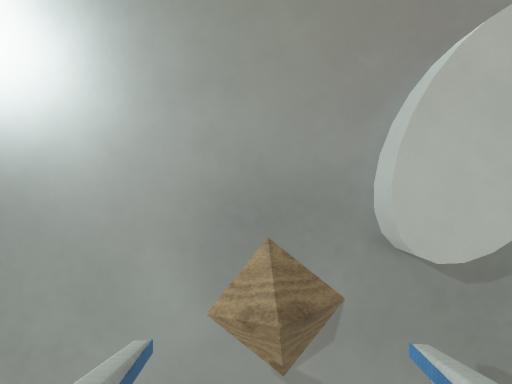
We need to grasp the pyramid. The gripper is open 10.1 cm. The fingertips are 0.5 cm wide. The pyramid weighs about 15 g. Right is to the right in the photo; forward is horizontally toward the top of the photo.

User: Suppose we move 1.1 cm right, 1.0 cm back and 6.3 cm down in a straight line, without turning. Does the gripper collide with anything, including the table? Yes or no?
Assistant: Yes
